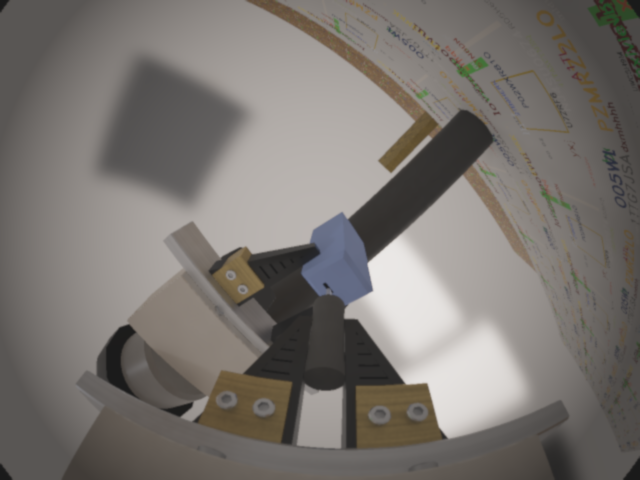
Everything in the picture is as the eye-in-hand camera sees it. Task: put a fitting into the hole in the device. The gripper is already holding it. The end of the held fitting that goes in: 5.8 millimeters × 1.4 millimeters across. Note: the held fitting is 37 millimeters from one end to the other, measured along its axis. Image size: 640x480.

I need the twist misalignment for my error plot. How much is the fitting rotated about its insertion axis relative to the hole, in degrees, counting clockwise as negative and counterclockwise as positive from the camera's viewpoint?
-22°

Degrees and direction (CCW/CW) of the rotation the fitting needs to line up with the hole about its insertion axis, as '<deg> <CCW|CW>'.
22 CCW

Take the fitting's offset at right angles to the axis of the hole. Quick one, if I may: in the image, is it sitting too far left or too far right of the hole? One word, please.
right

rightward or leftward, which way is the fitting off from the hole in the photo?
rightward

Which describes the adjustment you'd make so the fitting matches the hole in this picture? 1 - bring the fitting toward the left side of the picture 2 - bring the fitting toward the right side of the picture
1

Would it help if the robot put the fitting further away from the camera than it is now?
Yes

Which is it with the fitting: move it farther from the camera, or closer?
Move it farther from the camera, 2.7 mm.

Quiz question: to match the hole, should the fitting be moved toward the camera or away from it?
Away from it

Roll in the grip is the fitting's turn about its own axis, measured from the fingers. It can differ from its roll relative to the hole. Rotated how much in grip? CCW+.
+14°

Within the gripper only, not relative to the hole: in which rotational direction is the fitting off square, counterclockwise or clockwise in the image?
Counterclockwise
